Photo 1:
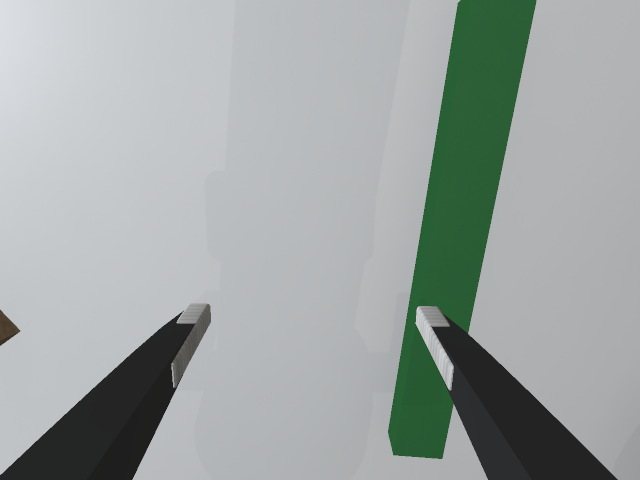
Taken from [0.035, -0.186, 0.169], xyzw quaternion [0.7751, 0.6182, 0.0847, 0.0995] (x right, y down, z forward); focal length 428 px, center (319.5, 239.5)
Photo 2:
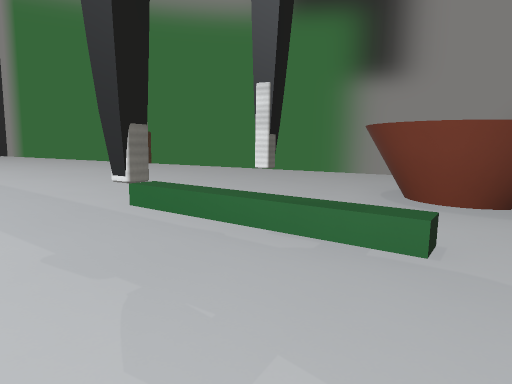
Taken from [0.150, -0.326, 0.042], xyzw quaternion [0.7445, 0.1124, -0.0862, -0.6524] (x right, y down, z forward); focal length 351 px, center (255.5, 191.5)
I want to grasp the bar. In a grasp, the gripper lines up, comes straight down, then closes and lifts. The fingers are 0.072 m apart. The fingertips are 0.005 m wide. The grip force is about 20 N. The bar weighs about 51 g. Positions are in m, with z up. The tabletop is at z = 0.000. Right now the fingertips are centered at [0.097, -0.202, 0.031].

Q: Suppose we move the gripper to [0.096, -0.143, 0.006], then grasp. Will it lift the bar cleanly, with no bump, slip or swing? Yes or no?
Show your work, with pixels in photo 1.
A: Open fingertips: [366, 253] and [545, 256]
Their height above the table: 0.006 m
Way in: clear.
The fingers overlap it by 0.009 m from their tips.
Width at the pads: 0.021 m
Once gripped, the pads press on it head-on.
Weight: about 51 g
Center of mass: [449, 253], 0.001 m horizontally from the middle of where it's gripped
The pads can hold that.
Answer: Yes
